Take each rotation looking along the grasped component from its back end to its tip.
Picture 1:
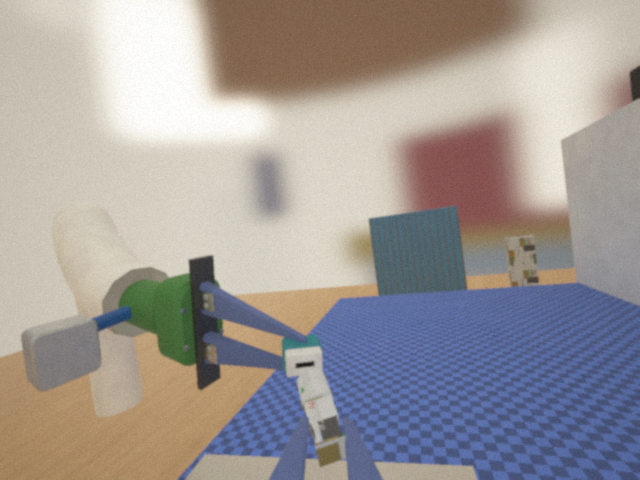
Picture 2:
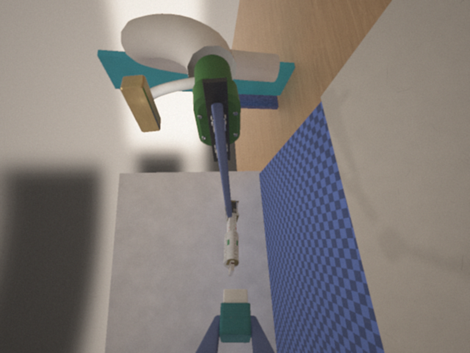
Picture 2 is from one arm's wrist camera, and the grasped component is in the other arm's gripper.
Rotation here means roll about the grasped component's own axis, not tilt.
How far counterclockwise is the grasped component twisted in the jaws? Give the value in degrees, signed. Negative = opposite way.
+11
